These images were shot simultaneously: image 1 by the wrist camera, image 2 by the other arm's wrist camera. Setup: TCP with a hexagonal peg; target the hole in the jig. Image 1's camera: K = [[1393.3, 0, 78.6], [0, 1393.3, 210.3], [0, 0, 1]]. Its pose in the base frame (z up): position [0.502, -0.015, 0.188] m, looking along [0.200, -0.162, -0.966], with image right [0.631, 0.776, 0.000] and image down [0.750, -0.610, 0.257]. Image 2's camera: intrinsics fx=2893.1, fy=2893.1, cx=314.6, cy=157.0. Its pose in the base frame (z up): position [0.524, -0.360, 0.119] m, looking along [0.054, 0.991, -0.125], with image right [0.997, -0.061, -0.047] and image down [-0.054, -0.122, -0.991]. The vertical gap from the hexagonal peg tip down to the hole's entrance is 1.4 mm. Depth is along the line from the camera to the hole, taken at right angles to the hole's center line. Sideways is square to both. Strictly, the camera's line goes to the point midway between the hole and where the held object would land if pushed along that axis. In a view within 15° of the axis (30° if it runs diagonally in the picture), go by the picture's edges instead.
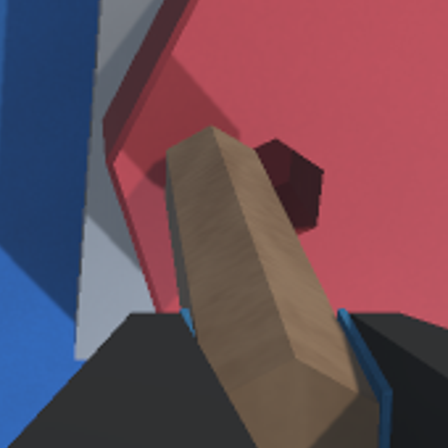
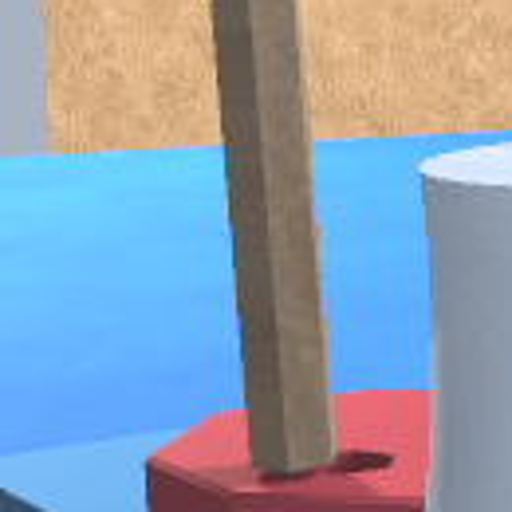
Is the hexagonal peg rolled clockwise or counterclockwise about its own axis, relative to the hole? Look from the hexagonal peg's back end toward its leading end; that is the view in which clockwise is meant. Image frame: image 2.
Counterclockwise

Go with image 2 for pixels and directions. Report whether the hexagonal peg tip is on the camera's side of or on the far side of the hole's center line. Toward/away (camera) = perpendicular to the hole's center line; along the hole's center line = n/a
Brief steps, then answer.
Image 2: leading end at (294, 460), hole at (345, 462)
Image 1: leading end at (209, 175), hole at (269, 195)
Let g be the gap along the axis, d the offset away from image 2's camera, and s the offset to the right in image 2
s ≈ -6.1 mm
In image 2 it looks 0.5 mm out along the axis: 0.97 g + 0.23 d = 0.5
In image 1 it looks -4.7 mm across the axis (right is positive): 0.99 d + 0.12 s = -4.7
Solving: g = 1.5 mm, d = -4.0 mm
=> Camera's side

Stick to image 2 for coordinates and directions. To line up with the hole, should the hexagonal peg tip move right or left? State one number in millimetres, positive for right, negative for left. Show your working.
Leading end at (294, 460), hole at (345, 462)
Gap along the axis ≈ 1.4 mm
Pushed straight in, it lands at (294, 472)
Its miss has a component of 51.5 px left
Scale that way ≈ 8.43 px/mm
Offset = 51.5 / 8.43 = 6.1 mm
=> 6.1

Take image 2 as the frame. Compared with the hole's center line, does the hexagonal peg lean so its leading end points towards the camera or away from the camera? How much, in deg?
Away, 1°

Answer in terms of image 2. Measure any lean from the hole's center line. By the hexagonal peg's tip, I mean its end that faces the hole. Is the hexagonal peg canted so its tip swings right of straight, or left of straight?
Right

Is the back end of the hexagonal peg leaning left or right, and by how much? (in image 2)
Left, 2°
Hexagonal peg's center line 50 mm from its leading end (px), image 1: (252, 317)
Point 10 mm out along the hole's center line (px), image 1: (282, 219)
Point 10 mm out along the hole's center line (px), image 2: (341, 379)
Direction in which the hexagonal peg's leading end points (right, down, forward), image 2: [0.08, 0.99, 0.13]
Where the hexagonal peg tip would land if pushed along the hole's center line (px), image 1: (208, 172)

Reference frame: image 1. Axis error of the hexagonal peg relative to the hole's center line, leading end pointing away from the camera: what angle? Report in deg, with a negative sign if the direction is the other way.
2

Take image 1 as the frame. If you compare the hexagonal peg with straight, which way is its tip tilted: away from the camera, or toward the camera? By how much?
Away from the camera, 2 degrees
